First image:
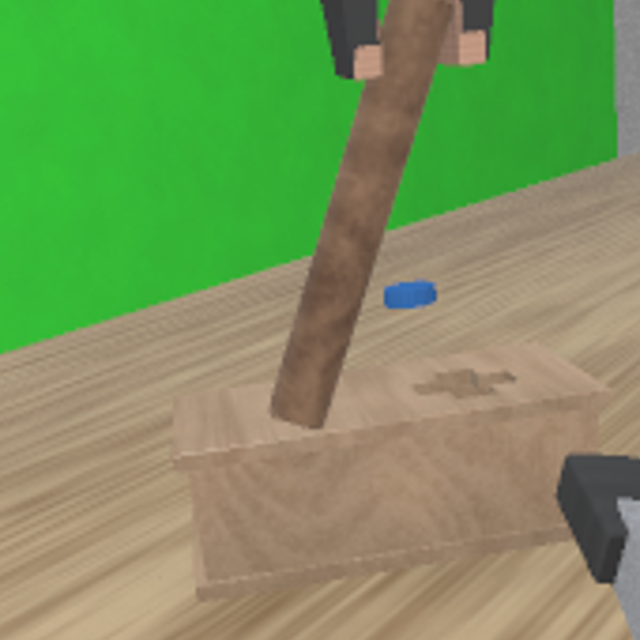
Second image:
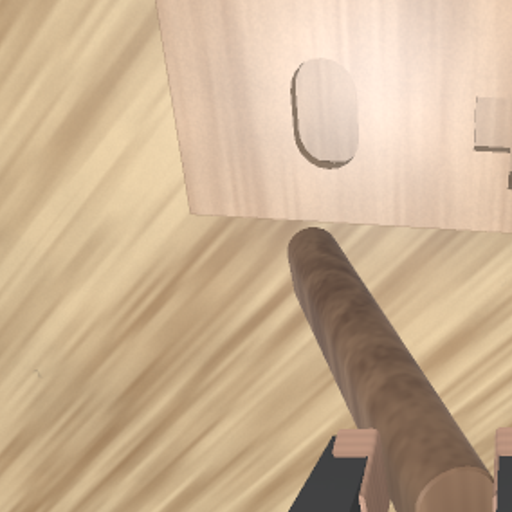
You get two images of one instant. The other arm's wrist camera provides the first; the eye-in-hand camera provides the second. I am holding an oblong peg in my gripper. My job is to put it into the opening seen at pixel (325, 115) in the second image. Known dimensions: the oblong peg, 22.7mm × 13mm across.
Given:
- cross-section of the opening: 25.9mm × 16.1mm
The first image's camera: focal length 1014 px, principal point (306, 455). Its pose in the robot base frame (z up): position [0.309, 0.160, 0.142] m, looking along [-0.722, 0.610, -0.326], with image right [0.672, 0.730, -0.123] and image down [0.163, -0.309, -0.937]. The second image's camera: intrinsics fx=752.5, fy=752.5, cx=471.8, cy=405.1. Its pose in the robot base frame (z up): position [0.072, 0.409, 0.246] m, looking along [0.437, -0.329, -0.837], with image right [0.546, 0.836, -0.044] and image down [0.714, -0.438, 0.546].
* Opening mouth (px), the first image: (296, 409)
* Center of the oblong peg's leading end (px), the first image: (296, 415)
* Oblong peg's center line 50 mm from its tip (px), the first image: (352, 230)
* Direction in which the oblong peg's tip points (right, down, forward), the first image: [-0.29, 0.92, 0.26]
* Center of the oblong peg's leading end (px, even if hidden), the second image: (315, 268)
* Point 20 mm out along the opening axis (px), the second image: (306, 135)
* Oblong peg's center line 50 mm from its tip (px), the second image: (364, 357)
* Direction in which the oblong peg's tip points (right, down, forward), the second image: [-0.37, -0.51, 0.78]
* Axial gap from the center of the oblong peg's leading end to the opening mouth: 9.0 mm
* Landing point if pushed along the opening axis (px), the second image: (322, 255)
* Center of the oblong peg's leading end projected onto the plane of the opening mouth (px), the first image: (300, 447)

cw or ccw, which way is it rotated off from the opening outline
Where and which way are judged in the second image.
ccw

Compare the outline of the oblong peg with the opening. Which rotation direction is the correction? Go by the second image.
Clockwise

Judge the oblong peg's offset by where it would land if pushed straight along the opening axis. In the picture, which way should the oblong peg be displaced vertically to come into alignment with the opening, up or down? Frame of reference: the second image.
Up

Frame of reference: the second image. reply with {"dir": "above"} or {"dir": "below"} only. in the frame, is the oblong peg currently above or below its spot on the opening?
{"dir": "below"}

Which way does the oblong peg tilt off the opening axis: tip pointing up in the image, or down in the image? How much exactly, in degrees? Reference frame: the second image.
0 degrees

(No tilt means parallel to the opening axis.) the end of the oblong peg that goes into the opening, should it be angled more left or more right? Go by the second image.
right

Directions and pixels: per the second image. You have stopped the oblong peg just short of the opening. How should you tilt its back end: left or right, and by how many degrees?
Left, 24°

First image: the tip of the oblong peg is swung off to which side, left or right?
left

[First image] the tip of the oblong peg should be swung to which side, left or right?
right
